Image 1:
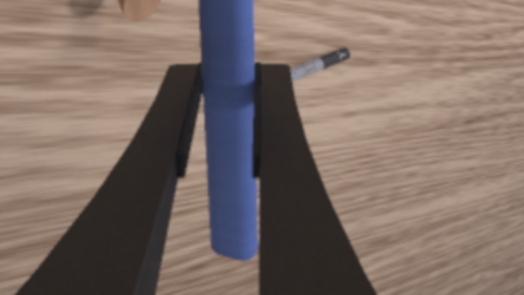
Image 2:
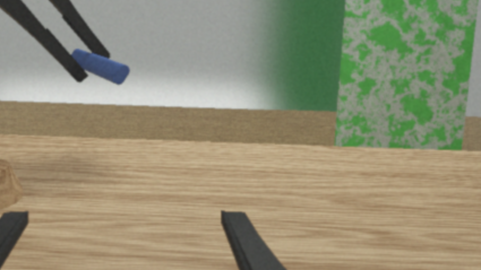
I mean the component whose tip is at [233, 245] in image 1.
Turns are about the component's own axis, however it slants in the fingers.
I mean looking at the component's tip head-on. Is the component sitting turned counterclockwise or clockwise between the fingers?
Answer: counterclockwise
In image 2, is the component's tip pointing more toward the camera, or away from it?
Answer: toward
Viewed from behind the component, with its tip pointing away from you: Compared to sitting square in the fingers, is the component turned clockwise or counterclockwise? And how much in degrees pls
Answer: clockwise, 17°
